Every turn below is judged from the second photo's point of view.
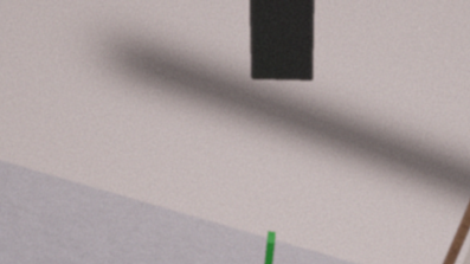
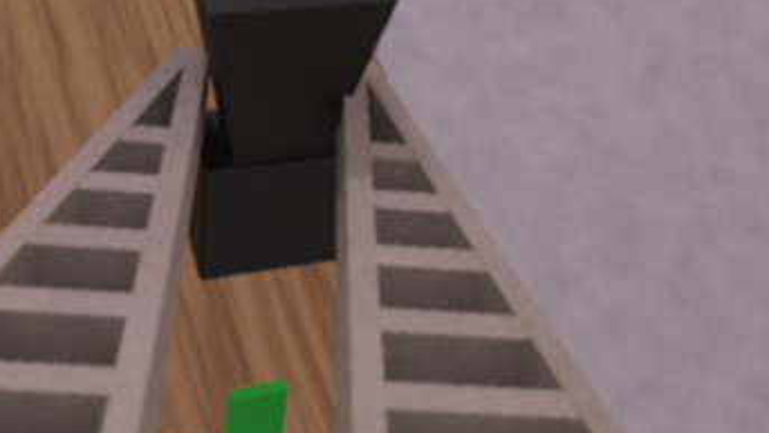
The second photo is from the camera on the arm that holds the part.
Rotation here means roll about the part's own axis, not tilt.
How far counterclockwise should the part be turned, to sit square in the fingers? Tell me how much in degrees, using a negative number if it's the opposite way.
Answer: -16
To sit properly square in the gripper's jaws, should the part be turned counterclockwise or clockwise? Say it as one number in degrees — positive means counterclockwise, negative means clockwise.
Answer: -16
